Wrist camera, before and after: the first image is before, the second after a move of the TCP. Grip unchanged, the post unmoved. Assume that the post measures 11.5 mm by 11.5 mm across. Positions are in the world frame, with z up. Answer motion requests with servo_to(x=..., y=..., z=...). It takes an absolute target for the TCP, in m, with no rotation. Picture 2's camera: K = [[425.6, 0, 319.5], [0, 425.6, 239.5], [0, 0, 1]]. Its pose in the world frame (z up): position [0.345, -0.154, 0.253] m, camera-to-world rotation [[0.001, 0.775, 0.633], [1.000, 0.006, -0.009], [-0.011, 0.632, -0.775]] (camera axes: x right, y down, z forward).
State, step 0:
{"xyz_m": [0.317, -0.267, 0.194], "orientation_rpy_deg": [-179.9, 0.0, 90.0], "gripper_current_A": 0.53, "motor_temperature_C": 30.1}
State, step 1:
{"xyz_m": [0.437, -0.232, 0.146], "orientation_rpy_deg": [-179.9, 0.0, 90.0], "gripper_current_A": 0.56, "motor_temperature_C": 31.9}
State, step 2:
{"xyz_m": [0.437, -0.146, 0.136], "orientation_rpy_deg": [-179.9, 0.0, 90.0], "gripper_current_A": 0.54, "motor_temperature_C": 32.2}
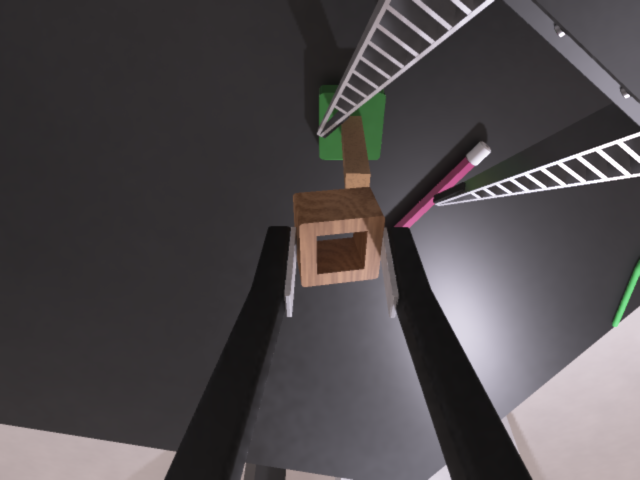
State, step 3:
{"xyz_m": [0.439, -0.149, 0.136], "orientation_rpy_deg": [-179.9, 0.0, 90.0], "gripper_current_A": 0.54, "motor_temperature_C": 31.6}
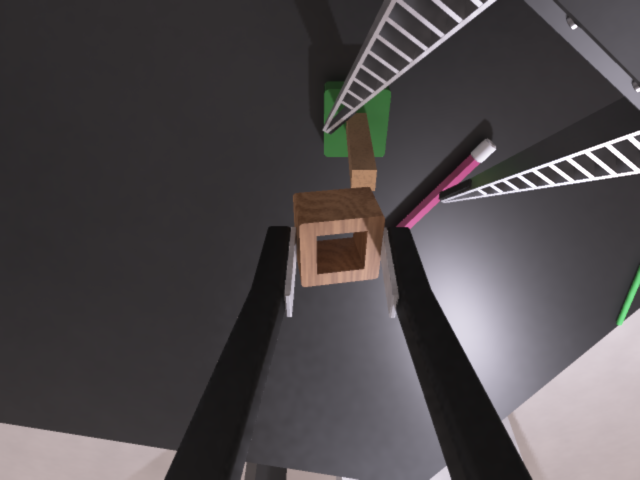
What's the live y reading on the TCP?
-0.149 m

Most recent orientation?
[-179.9, 0.0, 90.0]

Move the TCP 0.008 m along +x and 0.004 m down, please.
servo_to(x=0.447, y=-0.149, z=0.132)

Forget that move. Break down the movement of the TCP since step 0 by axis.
[0.122, 0.118, -0.058]
